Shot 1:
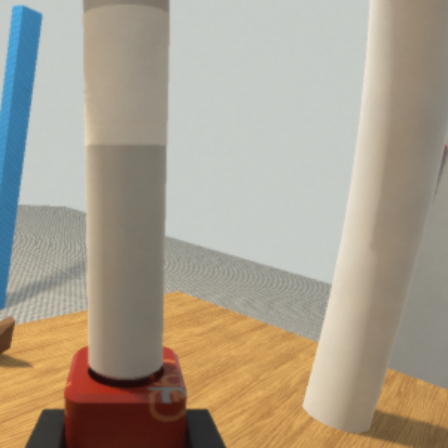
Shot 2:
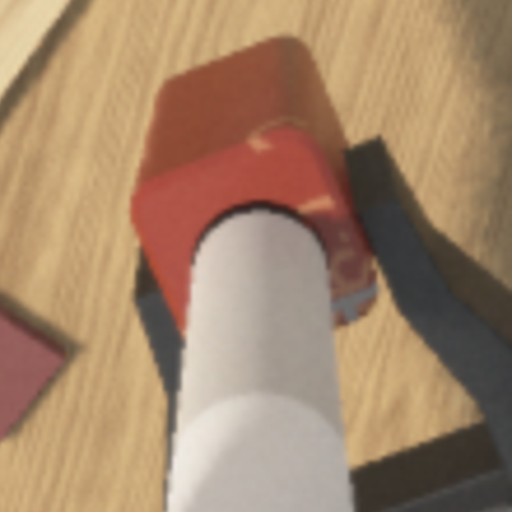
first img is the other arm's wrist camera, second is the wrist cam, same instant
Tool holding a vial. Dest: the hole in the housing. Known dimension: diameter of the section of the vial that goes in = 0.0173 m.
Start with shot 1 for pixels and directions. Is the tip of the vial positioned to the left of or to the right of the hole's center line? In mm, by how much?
left, 0.1 mm
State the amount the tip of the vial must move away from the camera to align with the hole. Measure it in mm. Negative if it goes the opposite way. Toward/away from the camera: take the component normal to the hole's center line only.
0.3
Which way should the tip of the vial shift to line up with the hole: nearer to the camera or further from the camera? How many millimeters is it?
further, 0.3 mm
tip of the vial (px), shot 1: (125, 364)
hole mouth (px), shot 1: (126, 370)
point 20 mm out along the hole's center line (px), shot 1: (126, 288)
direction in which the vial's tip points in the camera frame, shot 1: [0.00, 0.98, 0.22]
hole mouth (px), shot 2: (260, 265)
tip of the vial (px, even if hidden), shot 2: (260, 272)
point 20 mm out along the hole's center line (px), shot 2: (259, 331)
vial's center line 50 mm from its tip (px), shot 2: (260, 474)
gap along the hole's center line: 1.5 mm
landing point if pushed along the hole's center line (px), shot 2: (260, 267)
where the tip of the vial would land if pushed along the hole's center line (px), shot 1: (125, 370)
